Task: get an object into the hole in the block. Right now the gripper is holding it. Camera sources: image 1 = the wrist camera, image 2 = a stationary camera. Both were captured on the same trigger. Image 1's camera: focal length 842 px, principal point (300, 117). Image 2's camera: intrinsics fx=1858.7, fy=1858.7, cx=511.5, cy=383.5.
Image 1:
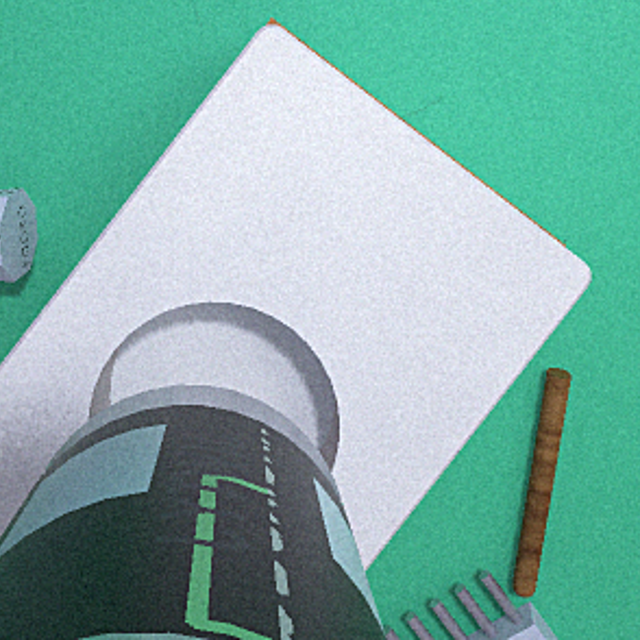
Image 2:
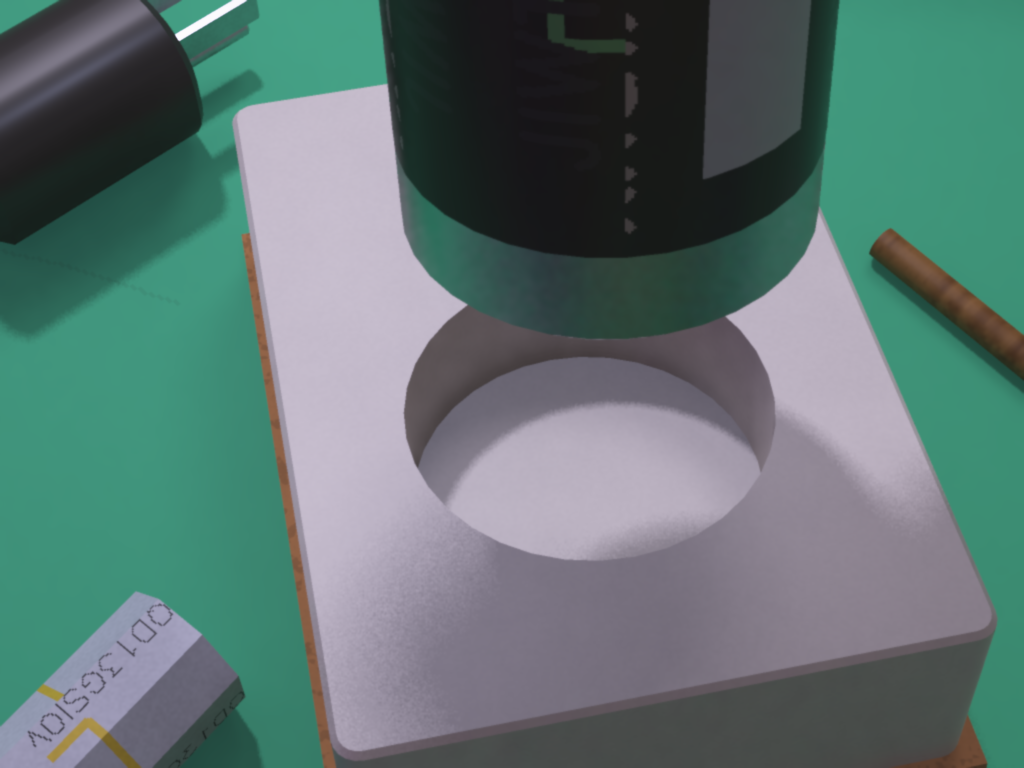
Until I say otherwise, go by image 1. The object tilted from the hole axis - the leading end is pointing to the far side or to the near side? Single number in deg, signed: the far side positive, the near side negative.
6
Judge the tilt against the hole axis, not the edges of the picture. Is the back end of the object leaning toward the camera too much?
Yes
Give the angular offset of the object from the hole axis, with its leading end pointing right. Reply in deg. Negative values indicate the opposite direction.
-3
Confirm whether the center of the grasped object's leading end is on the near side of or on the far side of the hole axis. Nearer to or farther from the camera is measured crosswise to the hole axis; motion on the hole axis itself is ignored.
far side
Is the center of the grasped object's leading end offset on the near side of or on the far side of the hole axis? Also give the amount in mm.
2.9 mm to the far side
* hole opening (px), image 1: (213, 427)
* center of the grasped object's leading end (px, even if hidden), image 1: (187, 544)
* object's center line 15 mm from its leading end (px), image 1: (181, 589)
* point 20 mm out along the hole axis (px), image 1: (203, 467)
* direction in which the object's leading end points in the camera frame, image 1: [-0.07, 0.07, 0.99]
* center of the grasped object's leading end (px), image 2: (608, 209)
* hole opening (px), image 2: (589, 405)
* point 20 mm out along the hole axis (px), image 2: (589, 316)
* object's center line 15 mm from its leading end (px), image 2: (608, 114)
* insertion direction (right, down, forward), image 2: [0.03, 0.63, 0.77]
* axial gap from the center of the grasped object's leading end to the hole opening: 42.9 mm
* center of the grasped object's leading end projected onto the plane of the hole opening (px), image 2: (604, 416)
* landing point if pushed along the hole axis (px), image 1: (213, 441)
